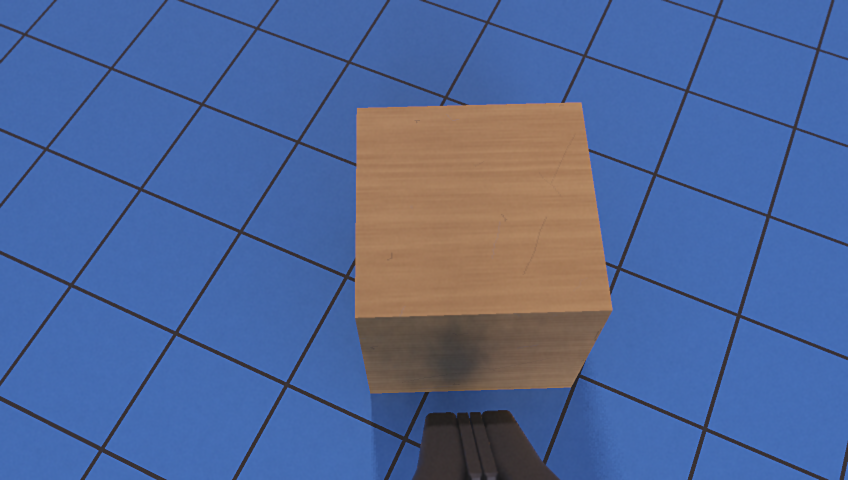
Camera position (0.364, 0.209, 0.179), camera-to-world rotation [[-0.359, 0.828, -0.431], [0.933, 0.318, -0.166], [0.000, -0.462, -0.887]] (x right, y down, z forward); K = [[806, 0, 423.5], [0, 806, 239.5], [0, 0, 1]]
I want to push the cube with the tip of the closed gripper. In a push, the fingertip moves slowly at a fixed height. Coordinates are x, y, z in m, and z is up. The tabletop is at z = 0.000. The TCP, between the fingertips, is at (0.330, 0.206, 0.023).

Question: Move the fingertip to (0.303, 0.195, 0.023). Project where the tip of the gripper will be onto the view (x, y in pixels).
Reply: (466, 319)

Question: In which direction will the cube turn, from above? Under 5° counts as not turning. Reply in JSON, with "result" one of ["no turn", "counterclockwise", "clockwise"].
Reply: {"result": "no turn"}
